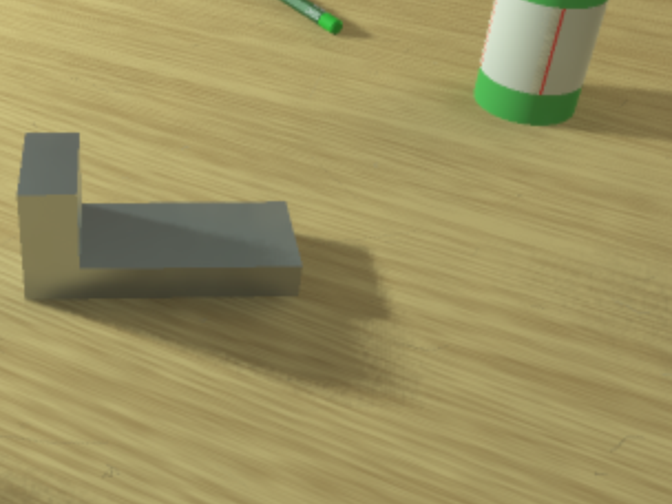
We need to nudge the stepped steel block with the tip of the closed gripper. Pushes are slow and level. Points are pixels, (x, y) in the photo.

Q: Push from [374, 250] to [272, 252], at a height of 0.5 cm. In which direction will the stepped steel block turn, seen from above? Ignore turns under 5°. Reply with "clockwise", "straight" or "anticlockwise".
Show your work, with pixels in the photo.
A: In the photo, it goes mostly left.
The center of mass is at [127, 233]. Projected to the push's height, it's at [127, 251].
The push's line passes through the center of mass.
Pushing left, through the center of mass, slides it with almost no turn.
Answer: straight
